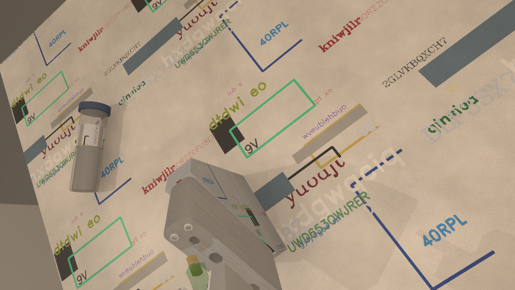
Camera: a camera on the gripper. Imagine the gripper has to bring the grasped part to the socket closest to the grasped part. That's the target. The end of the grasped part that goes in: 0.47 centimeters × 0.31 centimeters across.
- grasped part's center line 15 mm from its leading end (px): (202,286)
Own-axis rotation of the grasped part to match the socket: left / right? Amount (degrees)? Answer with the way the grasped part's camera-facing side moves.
Hard to tell from this view: probably between 13.0 deg right and 43.0 deg right. A closer look or another angle would help.
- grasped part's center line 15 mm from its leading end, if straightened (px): (190,286)
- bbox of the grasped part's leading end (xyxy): [186, 254, 196, 260]
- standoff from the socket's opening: 9 mm
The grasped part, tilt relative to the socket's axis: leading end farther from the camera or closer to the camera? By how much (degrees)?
closer, 6.1 deg
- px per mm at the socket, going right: 2.2
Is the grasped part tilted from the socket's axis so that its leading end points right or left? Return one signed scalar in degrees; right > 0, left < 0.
-19.1
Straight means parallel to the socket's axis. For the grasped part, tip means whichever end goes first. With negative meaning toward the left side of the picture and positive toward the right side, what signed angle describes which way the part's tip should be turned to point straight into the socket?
+19.1°
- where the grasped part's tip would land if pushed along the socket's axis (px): (192,242)
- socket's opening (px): (194,240)
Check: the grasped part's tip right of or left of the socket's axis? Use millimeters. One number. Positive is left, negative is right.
1
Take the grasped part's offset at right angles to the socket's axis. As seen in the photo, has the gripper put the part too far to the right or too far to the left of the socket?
It has put it too far to the left.
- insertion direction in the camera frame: [-0.15, -0.43, 0.89]
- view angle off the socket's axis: 42.5 deg
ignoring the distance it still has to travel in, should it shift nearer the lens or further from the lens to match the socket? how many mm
nearer the lens, 1 mm
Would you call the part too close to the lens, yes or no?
No
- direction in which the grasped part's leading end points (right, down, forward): [-0.45, -0.51, 0.74]
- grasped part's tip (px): (191,257)
